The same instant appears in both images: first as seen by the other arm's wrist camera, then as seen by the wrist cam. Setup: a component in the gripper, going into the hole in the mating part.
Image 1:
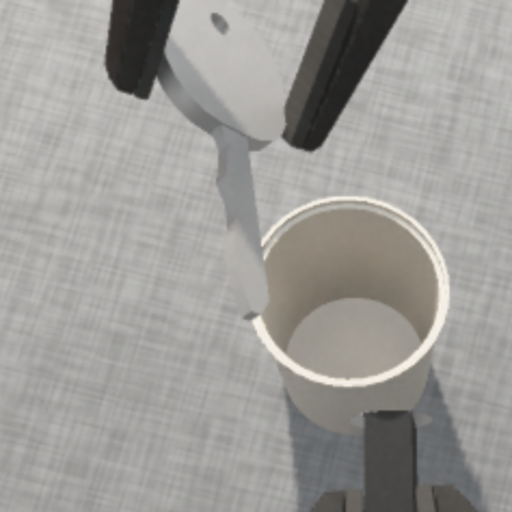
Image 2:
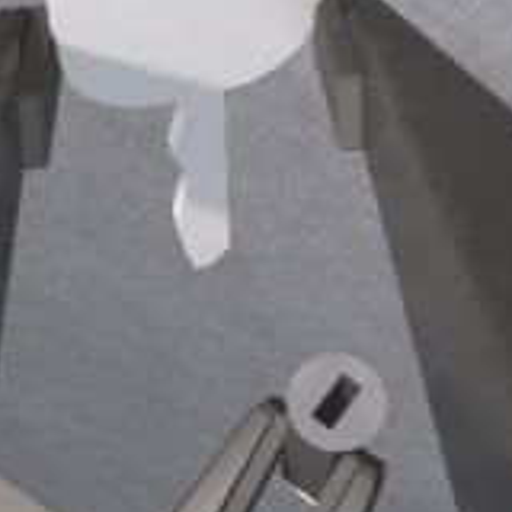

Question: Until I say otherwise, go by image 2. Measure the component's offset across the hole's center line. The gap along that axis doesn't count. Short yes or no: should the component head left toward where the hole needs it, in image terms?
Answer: No
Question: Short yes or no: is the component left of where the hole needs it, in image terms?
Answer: Yes
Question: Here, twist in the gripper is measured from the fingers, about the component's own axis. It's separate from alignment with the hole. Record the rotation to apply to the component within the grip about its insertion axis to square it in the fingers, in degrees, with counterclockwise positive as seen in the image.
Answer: -13°
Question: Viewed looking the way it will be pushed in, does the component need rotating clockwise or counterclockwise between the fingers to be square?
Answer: clockwise
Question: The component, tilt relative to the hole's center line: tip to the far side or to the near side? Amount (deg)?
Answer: Near side, 13°
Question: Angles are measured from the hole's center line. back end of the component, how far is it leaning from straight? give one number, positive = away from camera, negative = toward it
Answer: +13°
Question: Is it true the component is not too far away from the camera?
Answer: No
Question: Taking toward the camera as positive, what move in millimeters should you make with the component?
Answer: 11.0 mm
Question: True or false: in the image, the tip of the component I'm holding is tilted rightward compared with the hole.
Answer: True
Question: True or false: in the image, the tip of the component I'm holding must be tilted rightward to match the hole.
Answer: False
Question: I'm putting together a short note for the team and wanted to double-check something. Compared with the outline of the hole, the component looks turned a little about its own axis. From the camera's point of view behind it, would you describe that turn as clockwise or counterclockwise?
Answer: Clockwise
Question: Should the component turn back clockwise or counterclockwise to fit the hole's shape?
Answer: counterclockwise
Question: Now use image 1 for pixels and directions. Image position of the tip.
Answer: (251, 316)
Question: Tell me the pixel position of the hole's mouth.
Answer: (390, 420)
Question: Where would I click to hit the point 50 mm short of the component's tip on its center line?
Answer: (215, 42)
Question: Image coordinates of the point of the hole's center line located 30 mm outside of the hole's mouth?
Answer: (387, 223)
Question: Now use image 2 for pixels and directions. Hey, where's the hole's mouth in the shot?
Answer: (336, 401)
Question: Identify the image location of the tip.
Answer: (201, 258)
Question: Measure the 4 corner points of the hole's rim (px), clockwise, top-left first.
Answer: (342, 372), (363, 387), (330, 431), (310, 416)
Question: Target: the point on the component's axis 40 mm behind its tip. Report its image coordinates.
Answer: (188, 34)
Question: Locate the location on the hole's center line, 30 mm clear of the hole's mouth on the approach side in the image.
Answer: (354, 330)
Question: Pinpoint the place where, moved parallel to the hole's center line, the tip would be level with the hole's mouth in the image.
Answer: (202, 301)
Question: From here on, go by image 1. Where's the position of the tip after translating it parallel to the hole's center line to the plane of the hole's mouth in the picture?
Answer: (251, 425)
